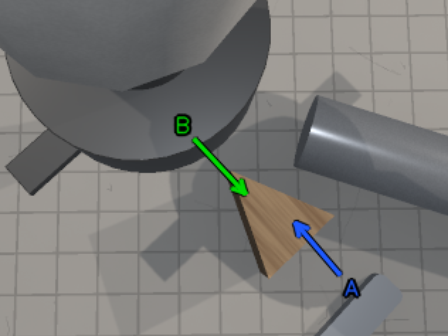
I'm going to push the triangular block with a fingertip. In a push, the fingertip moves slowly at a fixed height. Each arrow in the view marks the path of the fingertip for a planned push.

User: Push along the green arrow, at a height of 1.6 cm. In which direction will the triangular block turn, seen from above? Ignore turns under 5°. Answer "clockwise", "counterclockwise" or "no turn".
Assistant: no turn
